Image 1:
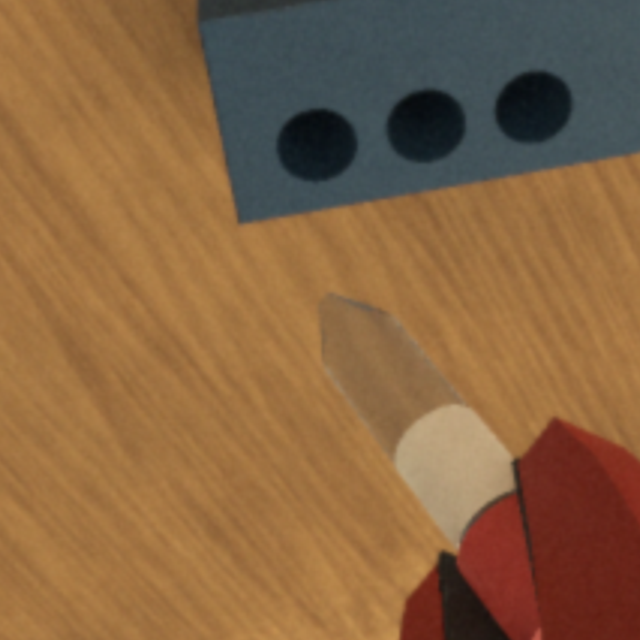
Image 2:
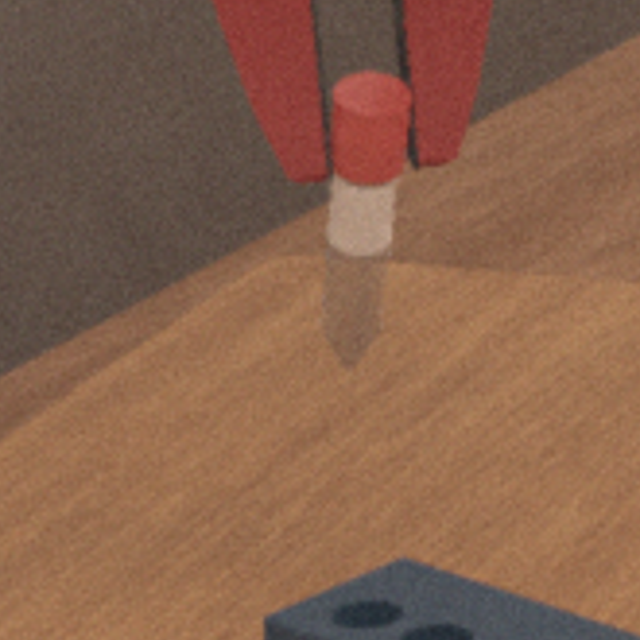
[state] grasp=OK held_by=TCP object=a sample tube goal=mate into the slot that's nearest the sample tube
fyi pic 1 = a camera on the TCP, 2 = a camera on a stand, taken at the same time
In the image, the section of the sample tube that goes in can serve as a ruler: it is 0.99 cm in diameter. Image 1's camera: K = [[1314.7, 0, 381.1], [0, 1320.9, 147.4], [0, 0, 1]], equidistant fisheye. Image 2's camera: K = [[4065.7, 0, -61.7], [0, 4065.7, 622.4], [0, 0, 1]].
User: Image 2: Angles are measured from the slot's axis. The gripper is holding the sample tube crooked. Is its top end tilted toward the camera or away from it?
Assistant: toward
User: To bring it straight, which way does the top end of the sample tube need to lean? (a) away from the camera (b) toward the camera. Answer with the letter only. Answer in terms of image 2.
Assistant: a
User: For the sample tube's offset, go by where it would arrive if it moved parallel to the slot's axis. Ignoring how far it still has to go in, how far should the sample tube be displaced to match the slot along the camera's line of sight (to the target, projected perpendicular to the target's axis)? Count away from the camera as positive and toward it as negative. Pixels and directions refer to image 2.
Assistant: -2.6 mm
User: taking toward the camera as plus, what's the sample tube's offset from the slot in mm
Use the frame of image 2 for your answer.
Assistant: -2.6 mm
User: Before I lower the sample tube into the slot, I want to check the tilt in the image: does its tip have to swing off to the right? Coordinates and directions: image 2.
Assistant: Yes
